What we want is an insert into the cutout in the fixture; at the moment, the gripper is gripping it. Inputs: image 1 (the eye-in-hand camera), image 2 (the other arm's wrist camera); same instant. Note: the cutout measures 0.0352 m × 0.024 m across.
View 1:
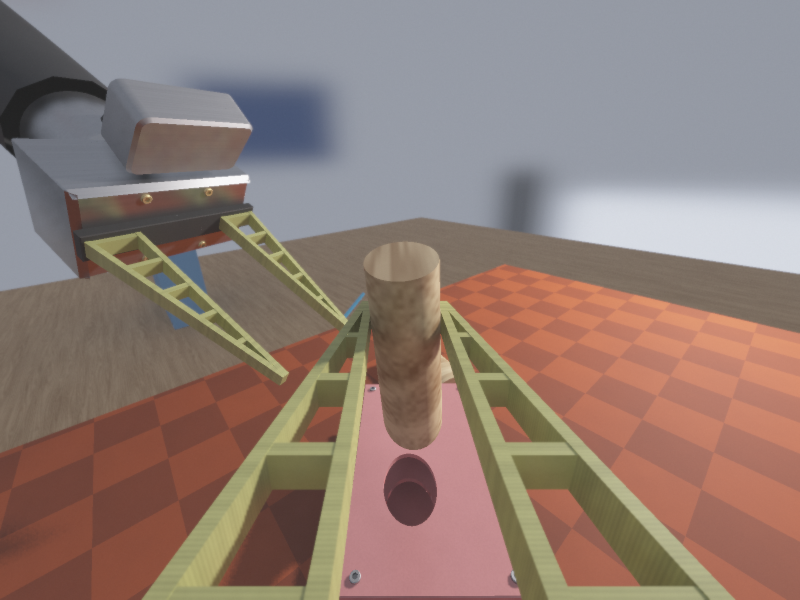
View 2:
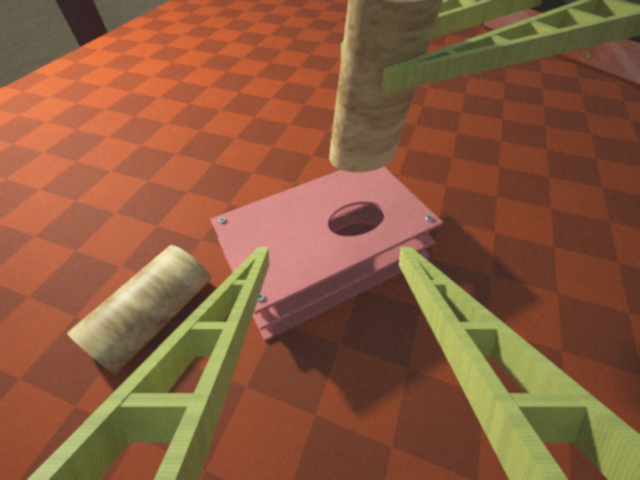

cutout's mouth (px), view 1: [410, 485]
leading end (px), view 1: [412, 412]
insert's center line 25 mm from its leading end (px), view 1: [408, 362]
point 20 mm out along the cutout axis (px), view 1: [409, 453]
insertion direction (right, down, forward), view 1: [0.03, 0.92, 0.38]
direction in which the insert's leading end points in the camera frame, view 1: [0.08, 0.89, 0.44]
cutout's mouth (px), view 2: [356, 218]
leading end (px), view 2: [363, 154]
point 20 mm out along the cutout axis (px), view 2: [359, 192]
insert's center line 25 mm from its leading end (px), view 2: [373, 105]
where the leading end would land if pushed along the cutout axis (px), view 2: [356, 216]
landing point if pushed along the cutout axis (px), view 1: [412, 487]
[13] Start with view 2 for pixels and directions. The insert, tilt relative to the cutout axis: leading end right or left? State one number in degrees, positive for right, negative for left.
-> -5
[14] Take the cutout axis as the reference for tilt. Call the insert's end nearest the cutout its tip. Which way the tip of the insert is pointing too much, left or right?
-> It points too much to the left.
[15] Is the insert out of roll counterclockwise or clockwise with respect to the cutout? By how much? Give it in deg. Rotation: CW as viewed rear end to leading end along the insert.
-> 1 degree counterclockwise
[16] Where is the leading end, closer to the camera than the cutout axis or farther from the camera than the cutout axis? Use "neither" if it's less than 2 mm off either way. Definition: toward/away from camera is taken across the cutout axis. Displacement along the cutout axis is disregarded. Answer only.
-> neither
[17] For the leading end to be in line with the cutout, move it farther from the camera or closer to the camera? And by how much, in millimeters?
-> 1.3 mm closer
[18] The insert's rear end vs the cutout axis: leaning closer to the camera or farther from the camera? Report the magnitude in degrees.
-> 0 degrees
